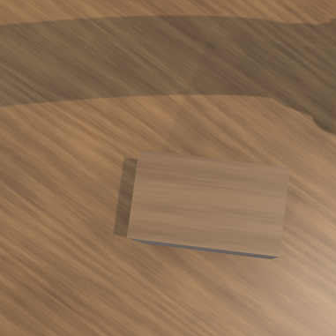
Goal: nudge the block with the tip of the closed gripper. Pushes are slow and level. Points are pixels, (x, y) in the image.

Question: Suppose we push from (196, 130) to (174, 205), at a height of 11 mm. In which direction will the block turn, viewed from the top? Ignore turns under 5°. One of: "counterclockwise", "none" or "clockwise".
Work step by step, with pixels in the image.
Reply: In the image, it goes mostly down.
The center of mass is at (210, 209).
The push's line passes left of the center of mass.
Pushing down, left of the center of mass, turns it counterclockwise.
Answer: counterclockwise
